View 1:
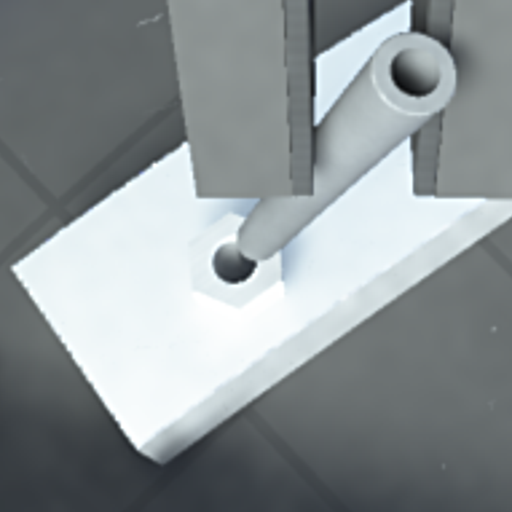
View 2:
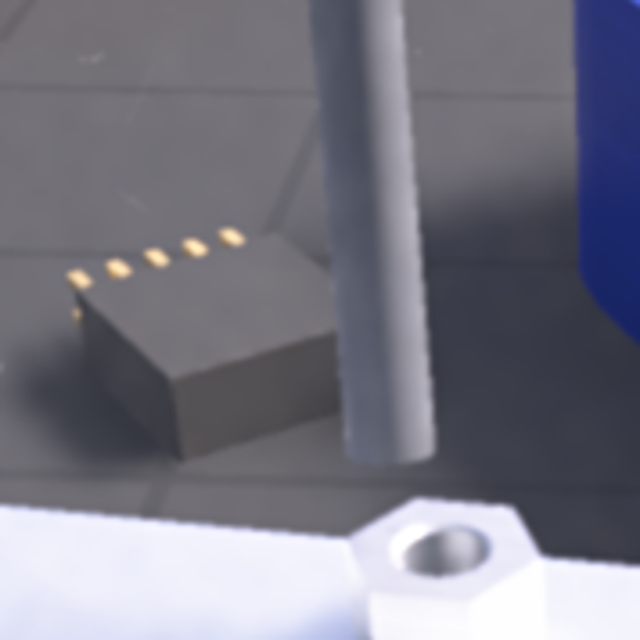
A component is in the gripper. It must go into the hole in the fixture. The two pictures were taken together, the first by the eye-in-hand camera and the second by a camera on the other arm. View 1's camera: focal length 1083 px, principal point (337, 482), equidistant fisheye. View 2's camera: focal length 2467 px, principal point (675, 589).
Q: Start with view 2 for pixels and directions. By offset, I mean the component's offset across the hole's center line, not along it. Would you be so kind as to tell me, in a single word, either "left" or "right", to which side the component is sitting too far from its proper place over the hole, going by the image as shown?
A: left
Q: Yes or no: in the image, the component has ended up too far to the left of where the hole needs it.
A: Yes
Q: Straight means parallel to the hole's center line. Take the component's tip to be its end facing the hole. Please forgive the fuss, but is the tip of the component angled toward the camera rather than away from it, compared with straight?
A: Yes
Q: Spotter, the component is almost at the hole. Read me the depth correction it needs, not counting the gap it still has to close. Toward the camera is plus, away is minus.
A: +2.8 mm
